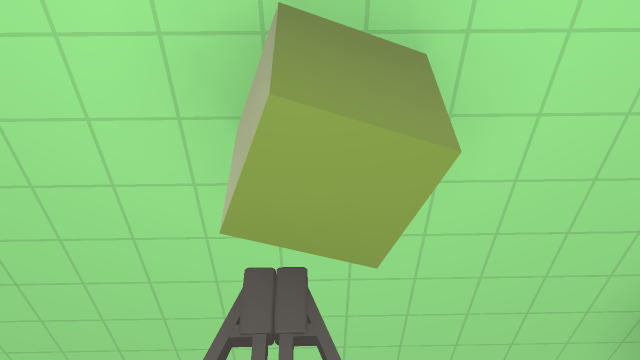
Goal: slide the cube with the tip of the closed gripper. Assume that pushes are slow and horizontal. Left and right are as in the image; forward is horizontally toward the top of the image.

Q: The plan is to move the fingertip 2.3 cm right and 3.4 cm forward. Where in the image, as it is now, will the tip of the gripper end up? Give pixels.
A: [369, 183]

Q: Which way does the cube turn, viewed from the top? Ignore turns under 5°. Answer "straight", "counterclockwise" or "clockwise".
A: counterclockwise
